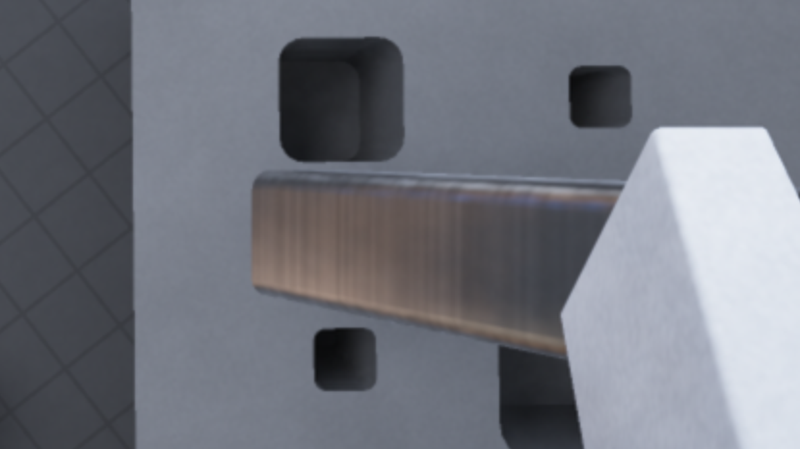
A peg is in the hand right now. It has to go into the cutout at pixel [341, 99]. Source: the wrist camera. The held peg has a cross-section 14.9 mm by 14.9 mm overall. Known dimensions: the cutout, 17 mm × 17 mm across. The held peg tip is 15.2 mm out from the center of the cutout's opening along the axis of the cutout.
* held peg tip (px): [301, 231]
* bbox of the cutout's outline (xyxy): [278, 36, 404, 162]
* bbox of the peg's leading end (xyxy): [251, 169, 349, 296]
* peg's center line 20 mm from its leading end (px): [418, 245]
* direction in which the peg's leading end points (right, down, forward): [-0.51, 0.00, 0.86]
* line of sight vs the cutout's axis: 9 deg
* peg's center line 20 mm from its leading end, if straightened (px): [324, 243]
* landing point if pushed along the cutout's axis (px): [288, 224]
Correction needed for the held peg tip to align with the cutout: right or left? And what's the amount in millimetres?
right, 7 mm
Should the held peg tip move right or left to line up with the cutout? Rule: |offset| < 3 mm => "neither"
right
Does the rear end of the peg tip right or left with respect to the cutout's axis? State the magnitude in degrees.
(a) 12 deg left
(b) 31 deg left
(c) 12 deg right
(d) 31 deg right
d
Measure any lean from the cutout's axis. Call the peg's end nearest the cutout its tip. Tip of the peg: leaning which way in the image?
Left
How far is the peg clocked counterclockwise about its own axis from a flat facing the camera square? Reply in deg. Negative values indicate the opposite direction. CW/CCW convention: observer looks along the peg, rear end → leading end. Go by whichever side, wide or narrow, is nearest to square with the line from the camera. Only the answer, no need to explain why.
+8
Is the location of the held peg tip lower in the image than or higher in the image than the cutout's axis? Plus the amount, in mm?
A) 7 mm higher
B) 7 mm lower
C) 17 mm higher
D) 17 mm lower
D
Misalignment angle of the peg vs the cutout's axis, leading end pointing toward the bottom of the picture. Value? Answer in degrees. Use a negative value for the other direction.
-1
